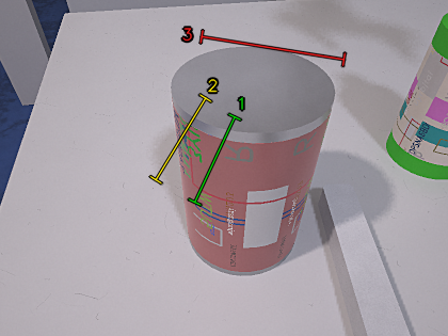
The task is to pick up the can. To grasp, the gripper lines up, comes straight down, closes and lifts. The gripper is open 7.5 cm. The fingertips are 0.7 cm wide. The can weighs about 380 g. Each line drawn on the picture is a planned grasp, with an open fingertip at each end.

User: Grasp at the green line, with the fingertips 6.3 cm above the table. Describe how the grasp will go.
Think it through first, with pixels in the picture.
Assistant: Open fingertips: [194, 202] and [234, 117]
Way in: clear.
The fingers overlap it by 4.7 cm from their tips.
Width at the pads: 6.8 cm
Once gripped, the pads press on it about 15° from head-on.
Weight: about 380 g
Center of mass: [245, 170], 1.7 cm horizontally from the middle of where it's gripped
The pads can hold that.
Answer: It's held firmly, and lifts cleanly.
